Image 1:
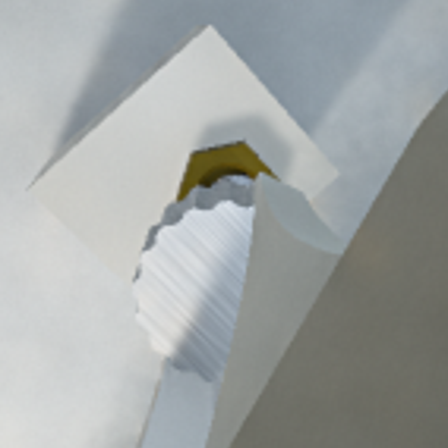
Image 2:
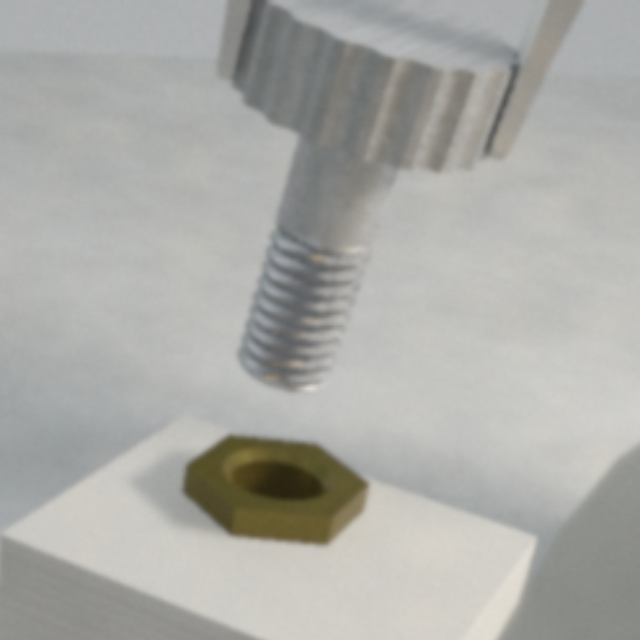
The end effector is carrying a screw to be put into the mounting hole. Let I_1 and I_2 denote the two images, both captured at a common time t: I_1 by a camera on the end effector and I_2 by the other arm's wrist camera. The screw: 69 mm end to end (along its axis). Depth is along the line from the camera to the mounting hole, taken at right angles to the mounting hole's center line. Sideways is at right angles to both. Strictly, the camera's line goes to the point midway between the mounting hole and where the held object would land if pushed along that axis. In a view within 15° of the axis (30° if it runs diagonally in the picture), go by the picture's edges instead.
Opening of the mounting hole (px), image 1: (228, 194)
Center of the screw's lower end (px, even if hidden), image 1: (234, 202)
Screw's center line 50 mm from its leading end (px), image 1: (234, 263)
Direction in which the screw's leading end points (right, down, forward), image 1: [-0.01, -0.28, 0.96]
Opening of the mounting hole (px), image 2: (278, 473)
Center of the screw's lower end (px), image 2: (282, 369)
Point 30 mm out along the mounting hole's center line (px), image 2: (300, 343)
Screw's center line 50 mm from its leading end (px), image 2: (355, 129)
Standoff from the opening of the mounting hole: 25 mm
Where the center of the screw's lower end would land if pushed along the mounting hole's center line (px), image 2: (264, 476)
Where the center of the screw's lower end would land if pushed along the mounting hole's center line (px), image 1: (226, 185)

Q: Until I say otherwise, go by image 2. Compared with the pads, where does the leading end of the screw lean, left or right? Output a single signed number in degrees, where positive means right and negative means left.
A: 0

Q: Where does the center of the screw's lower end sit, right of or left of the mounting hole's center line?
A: Left

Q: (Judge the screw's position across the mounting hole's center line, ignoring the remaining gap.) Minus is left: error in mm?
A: -3 mm

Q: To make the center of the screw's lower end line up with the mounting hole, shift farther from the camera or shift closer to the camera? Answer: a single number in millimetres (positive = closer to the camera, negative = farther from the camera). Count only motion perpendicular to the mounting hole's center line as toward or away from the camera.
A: -2

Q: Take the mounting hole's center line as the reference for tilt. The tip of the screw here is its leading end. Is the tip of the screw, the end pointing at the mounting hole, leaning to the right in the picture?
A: No

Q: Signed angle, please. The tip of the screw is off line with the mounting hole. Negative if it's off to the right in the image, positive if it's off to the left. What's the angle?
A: 7°

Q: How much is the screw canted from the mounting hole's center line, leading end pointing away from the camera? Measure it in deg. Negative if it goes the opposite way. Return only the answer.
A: 5

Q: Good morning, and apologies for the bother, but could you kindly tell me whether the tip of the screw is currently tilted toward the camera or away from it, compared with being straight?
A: Away

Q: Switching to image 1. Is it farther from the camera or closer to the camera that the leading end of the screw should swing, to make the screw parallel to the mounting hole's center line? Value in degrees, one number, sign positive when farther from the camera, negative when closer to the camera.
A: 0

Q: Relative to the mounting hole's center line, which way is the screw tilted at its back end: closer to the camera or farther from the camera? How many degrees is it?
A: 0°
